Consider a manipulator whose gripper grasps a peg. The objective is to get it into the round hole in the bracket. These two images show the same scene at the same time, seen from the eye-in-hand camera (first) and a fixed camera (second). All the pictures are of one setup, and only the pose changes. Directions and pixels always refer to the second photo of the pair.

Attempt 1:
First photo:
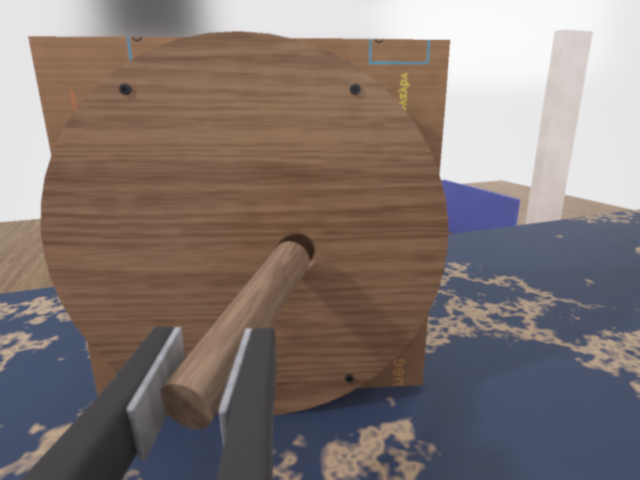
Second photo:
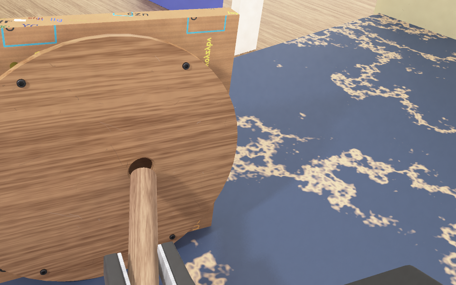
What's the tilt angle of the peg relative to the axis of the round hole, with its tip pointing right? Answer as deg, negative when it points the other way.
21

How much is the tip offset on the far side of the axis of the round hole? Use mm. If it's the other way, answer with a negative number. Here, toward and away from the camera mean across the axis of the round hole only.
-2

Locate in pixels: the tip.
(143, 176)

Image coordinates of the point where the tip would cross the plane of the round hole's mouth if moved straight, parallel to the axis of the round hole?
(139, 169)

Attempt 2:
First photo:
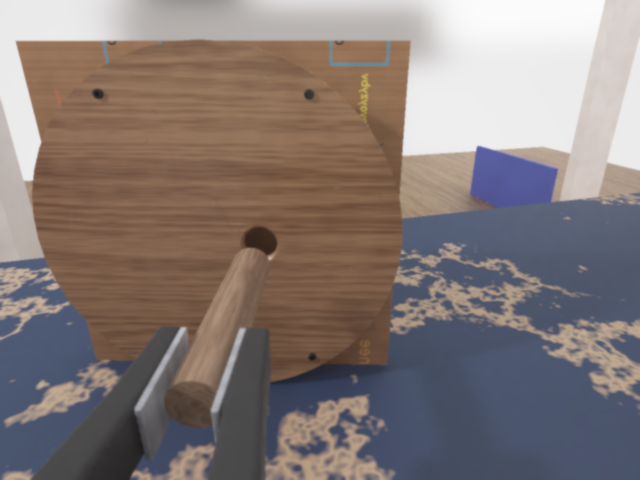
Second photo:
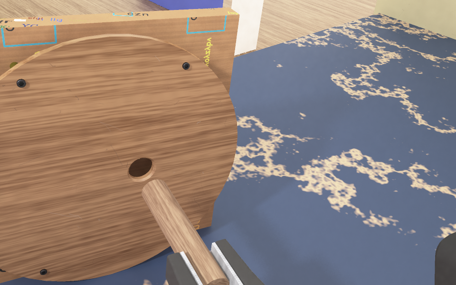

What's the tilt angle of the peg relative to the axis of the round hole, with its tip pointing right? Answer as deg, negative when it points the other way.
0

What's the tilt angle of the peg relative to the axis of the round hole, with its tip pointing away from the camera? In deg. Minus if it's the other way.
0

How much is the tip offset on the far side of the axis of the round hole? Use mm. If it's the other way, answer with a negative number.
0

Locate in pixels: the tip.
(154, 190)

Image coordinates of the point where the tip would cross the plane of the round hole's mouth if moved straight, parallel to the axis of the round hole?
(141, 169)

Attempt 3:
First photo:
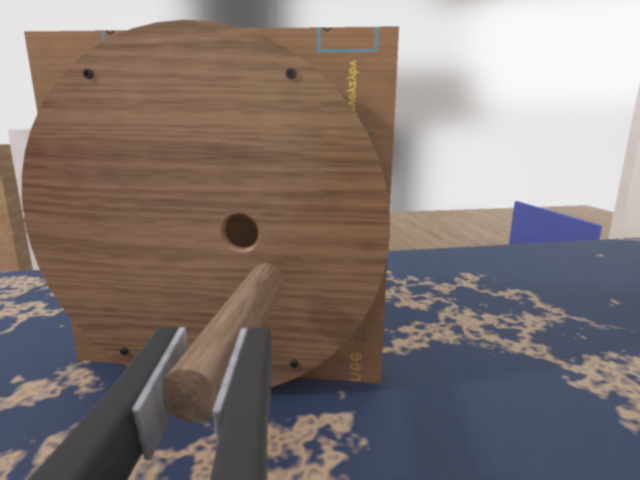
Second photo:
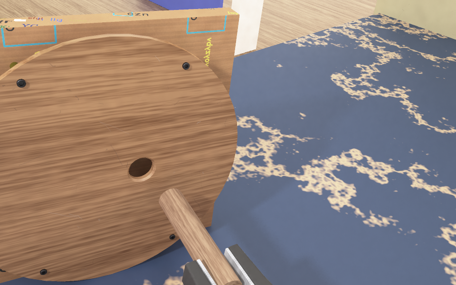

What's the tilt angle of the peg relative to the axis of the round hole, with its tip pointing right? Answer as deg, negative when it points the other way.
0

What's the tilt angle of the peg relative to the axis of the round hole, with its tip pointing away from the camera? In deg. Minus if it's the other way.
0

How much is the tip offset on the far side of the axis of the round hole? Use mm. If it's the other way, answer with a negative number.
23

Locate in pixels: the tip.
(170, 198)

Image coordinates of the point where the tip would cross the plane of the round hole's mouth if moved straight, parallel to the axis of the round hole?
(163, 186)
